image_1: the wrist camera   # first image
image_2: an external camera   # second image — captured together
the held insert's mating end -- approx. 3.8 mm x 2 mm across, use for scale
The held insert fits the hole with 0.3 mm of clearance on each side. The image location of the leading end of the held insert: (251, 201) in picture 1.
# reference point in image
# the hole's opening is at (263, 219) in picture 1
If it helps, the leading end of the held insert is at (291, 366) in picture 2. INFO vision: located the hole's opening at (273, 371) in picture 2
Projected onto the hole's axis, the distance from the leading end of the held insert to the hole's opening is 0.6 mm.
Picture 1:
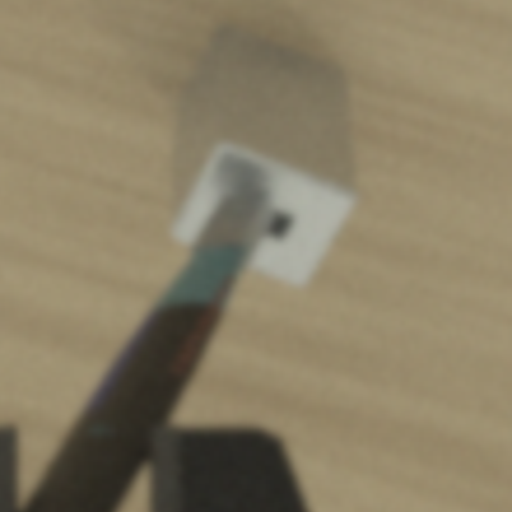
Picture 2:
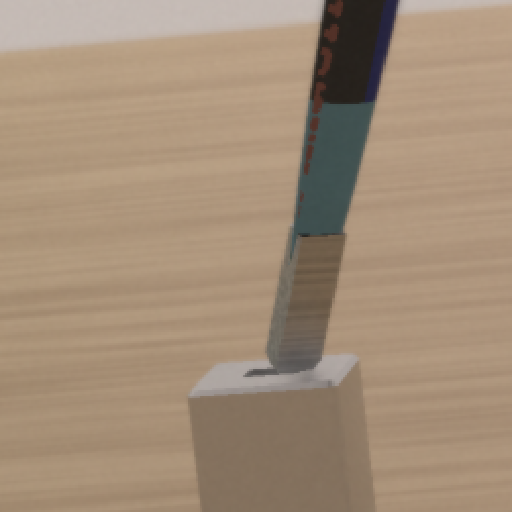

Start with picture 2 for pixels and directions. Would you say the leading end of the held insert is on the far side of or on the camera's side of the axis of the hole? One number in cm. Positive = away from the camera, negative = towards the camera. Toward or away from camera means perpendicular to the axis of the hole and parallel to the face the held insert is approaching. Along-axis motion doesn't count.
-0.19
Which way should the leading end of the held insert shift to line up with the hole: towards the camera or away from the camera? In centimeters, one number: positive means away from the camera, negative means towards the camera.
+0.19
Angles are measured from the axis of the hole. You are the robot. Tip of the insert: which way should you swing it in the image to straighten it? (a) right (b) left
a
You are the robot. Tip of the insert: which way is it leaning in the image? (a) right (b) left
b
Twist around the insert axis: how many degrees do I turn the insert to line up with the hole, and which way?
39°, clockwise
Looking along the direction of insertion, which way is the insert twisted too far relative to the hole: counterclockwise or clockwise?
counterclockwise
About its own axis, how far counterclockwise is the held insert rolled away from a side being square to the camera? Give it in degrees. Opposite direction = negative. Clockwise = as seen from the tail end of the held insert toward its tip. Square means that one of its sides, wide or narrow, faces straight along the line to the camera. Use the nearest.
+32
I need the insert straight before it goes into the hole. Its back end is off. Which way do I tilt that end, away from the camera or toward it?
Away from the camera.
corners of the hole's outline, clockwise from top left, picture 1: (244, 197), (296, 217), (282, 241), (231, 221)
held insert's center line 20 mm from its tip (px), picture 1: (191, 303)
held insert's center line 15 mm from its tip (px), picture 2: (325, 189)
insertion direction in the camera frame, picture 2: [0.10, 0.98, 0.16]
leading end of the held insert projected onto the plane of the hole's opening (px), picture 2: (292, 374)
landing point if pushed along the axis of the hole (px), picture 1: (250, 196)
